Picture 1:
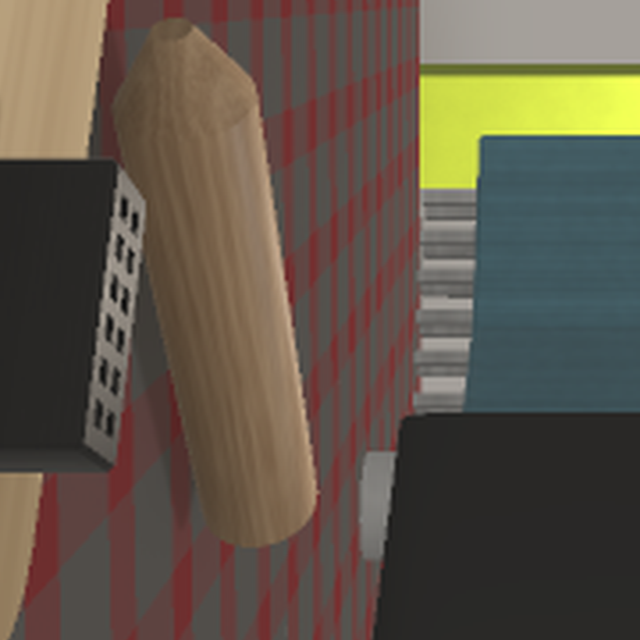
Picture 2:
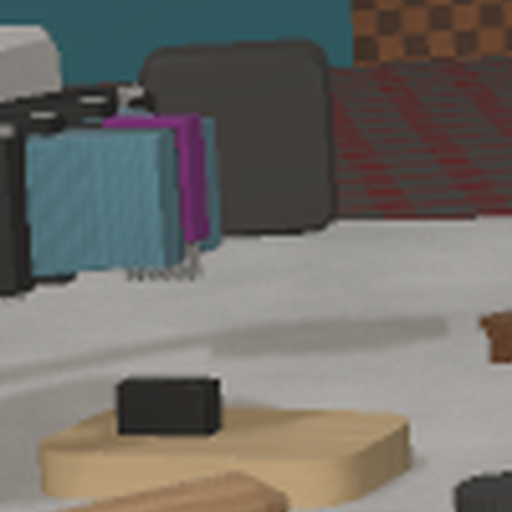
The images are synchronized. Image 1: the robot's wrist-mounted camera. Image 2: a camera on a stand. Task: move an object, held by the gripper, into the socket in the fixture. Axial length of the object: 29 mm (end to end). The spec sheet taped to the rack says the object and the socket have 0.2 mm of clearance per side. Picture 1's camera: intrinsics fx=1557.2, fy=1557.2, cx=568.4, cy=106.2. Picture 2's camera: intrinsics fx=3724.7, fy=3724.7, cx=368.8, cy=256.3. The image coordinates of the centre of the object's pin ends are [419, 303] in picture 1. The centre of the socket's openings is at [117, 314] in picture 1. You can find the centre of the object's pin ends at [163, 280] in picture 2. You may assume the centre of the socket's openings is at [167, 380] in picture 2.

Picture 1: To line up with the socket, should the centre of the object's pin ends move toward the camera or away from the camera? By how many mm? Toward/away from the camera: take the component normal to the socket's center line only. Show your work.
Picture 1: leading end at [419, 303], socket at [117, 314]
Picture 2: leading end at [163, 280], socket at [167, 380]
Let g be the gap along the axis, d the offset away from picture 1's camera, and s the offset downward in picture 1
s ≈ -0.7 mm
In picture 1 it looks 17.8 mm out along the axis: 0.96 g + 0.28 d = 17.8
In picture 2 it looks 17.6 mm out along the axis: 0.98 g - 0.19 d + 0.03 s = 17.6
Solving: g = 18.2 mm, d = 1.2 mm
=> 1.2 mm toward
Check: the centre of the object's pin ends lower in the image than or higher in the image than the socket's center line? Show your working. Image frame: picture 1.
Leading end at [419, 303], socket at [117, 314]
Gap along the axis ≈ 18.2 mm
Pushed straight in, it lands at [123, 303]
Its miss has a component of 11.8 px up in the image
Scale that way ≈ 16.61 px/mm
Offset = 11.8 / 16.61 = 0.7 mm
=> higher
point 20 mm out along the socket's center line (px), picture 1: [448, 315]
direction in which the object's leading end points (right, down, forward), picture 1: [-1.00, 0.00, 0.00]
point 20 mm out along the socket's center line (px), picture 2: [159, 268]
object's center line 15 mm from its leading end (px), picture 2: [157, 195]
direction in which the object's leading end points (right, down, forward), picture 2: [0.06, 0.98, 0.17]
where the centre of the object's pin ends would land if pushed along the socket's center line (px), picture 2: [170, 381]
